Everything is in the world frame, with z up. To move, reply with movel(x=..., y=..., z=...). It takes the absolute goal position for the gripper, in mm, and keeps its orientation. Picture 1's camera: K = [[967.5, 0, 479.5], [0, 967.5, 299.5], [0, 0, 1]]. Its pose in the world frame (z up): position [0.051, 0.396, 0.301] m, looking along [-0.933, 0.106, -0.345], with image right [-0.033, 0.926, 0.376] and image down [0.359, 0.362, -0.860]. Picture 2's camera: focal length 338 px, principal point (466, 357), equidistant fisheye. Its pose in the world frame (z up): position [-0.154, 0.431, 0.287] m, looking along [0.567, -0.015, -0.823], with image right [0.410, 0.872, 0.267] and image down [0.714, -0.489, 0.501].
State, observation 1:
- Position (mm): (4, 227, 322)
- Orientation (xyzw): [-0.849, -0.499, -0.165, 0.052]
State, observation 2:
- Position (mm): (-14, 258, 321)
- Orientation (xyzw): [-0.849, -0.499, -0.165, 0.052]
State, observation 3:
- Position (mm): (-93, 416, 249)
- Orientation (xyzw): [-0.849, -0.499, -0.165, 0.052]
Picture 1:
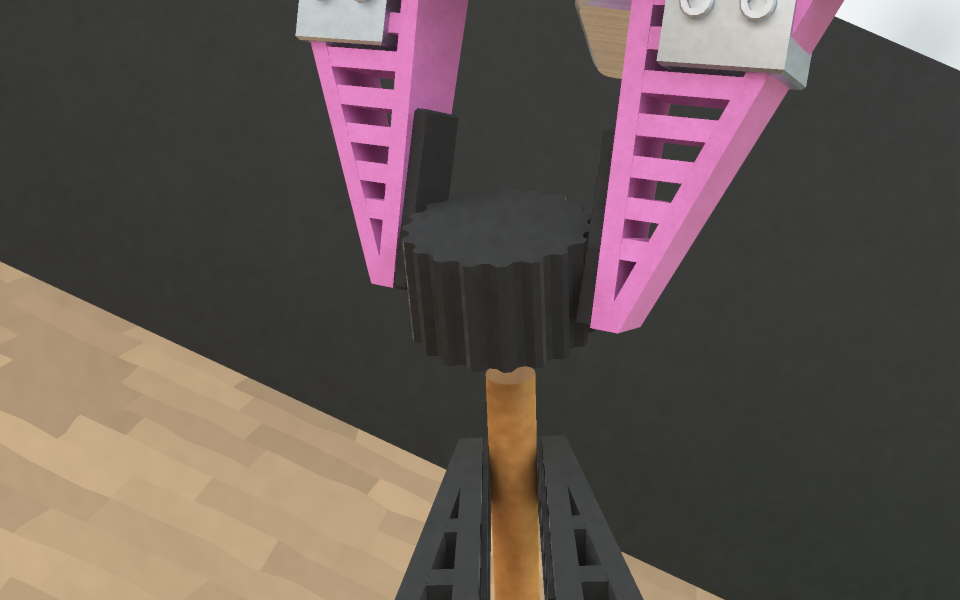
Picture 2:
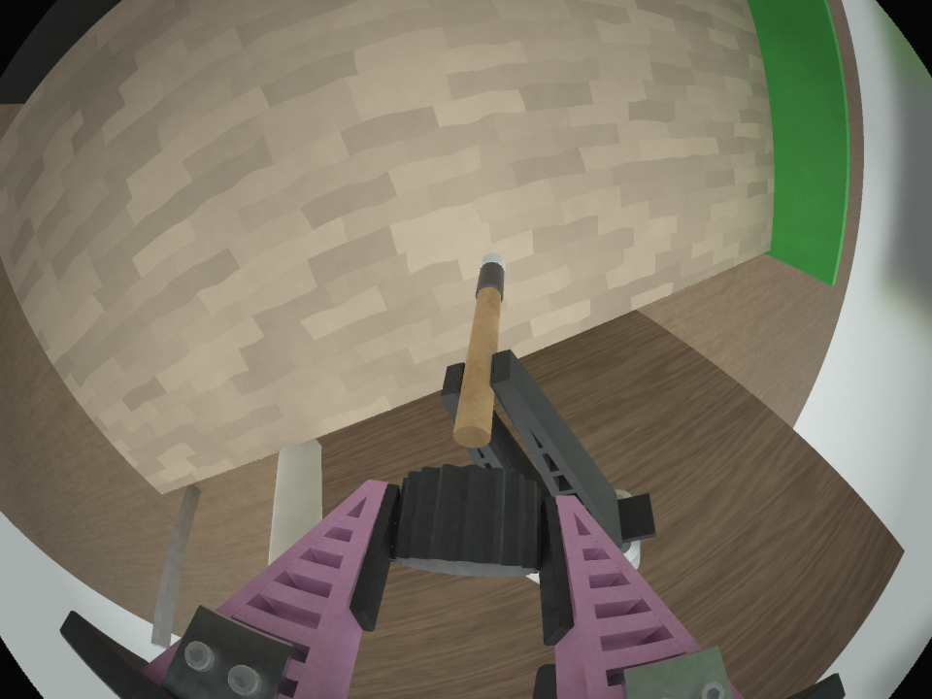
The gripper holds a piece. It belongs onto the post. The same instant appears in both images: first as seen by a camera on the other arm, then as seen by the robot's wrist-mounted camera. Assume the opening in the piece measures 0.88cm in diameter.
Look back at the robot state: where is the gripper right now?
(-93, 416, 249)

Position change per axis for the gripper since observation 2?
(-79, 158, -72)

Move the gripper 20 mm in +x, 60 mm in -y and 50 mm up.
movel(x=-73, y=356, z=299)
